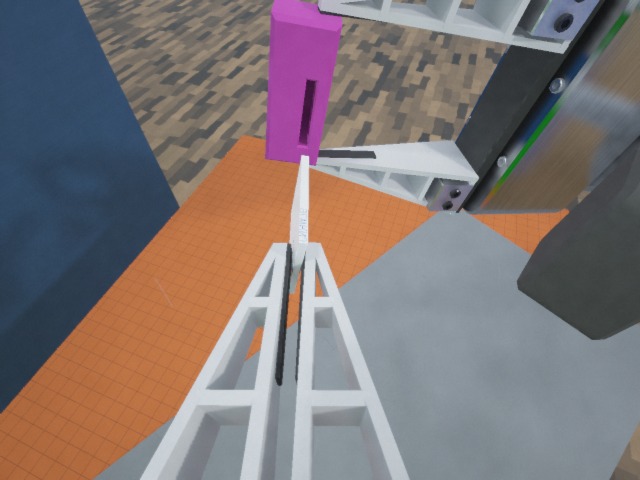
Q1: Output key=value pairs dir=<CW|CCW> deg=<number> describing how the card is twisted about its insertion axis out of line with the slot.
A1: dir=CW deg=1.9
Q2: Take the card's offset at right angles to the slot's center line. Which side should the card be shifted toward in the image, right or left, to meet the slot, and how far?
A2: Right, 0.9 mm
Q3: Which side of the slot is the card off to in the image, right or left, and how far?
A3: Left, 0.9 mm
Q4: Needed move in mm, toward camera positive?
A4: 6.9 mm
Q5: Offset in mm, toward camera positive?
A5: -6.9 mm
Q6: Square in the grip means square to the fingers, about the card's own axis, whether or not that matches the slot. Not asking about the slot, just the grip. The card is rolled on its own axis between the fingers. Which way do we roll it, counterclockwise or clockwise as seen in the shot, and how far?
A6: Counterclockwise, 12.0°
